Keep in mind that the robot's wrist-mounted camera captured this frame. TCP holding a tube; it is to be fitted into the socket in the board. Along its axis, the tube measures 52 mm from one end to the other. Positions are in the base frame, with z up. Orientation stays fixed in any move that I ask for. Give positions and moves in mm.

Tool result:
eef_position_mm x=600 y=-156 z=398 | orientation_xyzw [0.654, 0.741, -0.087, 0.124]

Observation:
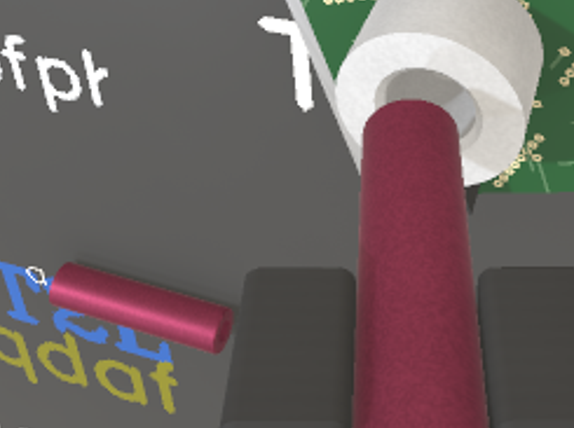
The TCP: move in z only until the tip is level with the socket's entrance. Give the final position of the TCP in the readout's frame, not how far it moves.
x=600 y=-156 z=390
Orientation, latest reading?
[0.654, 0.741, -0.087, 0.124]
